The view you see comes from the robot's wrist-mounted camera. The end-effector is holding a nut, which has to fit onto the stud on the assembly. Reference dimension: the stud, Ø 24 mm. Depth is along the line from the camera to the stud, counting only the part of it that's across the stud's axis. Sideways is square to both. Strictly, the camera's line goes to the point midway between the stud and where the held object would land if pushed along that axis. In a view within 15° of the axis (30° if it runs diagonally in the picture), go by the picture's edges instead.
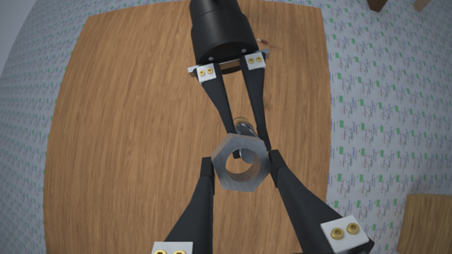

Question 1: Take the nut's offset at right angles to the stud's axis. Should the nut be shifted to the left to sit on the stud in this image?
No

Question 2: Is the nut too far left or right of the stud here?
left

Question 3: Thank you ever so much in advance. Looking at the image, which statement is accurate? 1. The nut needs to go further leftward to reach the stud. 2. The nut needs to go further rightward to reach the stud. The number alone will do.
2

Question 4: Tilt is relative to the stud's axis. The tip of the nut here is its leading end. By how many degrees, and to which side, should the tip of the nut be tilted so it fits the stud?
6.8° to the right

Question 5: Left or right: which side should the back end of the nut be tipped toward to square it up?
Left
